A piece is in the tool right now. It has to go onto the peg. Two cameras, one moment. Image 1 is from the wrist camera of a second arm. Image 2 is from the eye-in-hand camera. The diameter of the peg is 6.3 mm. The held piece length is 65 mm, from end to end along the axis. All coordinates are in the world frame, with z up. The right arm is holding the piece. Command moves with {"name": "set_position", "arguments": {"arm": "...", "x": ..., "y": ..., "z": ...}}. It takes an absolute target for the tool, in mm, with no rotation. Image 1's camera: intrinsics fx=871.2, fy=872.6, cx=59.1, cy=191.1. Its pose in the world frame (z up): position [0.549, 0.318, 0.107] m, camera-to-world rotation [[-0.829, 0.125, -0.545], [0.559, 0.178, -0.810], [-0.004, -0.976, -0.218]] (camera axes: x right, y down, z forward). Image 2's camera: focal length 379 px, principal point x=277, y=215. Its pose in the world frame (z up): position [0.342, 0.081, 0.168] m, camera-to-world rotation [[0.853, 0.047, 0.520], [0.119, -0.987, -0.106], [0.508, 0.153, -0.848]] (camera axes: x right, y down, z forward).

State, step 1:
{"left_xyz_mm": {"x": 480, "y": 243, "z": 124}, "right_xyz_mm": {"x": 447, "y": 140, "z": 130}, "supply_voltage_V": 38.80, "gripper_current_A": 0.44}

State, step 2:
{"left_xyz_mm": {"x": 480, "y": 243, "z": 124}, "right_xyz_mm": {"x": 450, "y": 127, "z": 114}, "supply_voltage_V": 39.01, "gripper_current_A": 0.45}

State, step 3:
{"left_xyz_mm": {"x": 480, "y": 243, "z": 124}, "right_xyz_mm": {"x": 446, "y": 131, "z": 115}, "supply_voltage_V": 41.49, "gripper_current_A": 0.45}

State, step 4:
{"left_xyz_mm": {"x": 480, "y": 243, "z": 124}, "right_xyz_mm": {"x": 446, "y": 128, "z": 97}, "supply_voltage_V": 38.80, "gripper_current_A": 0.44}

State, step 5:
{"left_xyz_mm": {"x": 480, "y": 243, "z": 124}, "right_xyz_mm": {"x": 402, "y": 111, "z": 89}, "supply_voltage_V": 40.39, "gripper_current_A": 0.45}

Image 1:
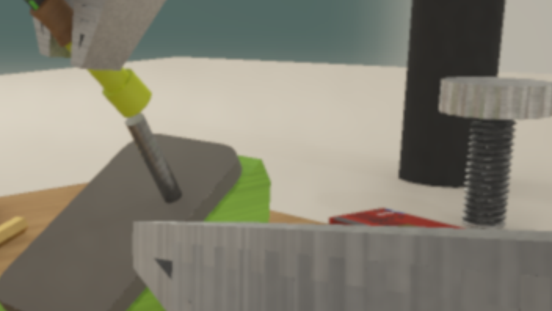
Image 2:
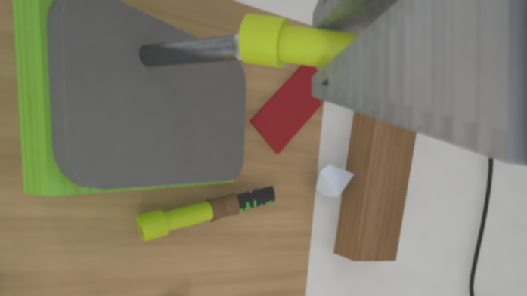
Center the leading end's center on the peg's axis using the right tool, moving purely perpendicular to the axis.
{"name": "set_position", "arguments": {"arm": "right", "x": 404, "y": 110, "z": 88}}
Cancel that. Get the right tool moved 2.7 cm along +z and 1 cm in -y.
{"name": "set_position", "arguments": {"arm": "right", "x": 402, "y": 101, "z": 116}}
